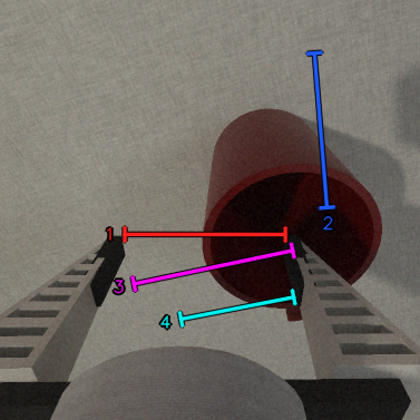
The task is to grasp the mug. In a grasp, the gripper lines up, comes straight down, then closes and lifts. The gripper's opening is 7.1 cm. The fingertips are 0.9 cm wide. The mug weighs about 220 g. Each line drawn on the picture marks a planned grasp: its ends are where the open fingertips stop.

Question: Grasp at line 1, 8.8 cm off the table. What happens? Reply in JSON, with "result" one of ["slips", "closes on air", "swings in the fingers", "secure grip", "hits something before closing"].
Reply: {"result": "secure grip"}
